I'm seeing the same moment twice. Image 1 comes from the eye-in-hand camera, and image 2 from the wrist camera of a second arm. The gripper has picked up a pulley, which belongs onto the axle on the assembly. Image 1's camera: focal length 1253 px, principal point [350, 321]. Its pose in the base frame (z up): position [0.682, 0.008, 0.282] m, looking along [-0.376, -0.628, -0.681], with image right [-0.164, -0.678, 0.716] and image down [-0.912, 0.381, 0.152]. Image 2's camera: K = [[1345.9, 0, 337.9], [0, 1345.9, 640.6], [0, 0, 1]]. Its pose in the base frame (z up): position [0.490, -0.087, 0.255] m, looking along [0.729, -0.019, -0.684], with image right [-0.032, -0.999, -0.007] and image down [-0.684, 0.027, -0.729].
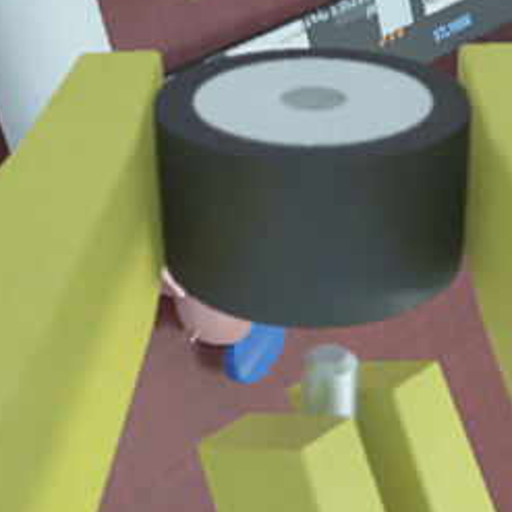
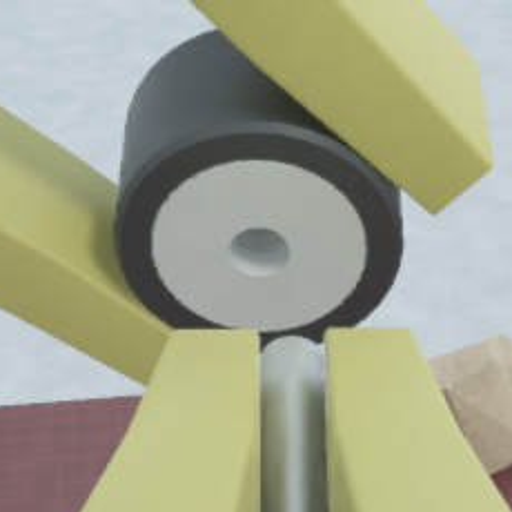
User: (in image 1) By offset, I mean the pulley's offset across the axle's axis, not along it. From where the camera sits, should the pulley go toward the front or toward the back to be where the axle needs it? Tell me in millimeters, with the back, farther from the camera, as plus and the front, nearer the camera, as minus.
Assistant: +3.5 mm
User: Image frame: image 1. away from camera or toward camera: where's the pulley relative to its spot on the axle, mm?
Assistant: toward camera, 3.5 mm
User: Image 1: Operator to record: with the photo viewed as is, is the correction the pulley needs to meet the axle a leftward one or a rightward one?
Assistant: Rightward
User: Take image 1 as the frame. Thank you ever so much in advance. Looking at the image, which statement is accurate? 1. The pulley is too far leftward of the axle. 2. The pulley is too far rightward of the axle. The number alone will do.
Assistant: 1
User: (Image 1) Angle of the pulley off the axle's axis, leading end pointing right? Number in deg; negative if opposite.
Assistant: -1
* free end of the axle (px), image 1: [329, 353]
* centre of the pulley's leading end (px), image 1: [313, 256]
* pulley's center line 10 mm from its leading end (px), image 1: [313, 175]
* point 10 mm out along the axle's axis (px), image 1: [327, 281]
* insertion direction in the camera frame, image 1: [0.01, 0.86, 0.51]
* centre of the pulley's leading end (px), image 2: [259, 252]
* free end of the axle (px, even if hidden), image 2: [291, 352]
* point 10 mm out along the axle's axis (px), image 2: [290, 291]
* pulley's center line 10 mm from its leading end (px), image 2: [260, 197]
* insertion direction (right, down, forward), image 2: [0.03, 0.82, -0.57]
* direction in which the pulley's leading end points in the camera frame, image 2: [0.02, 0.83, -0.56]
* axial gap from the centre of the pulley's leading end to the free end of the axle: 15.3 mm
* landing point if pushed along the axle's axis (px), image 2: [259, 343]
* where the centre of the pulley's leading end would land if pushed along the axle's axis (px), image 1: [317, 369]
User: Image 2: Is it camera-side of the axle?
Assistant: Yes.
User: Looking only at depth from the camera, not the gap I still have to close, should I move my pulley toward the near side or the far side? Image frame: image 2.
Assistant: Toward the far side.
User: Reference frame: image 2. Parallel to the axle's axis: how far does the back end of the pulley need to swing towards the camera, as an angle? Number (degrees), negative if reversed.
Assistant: -1
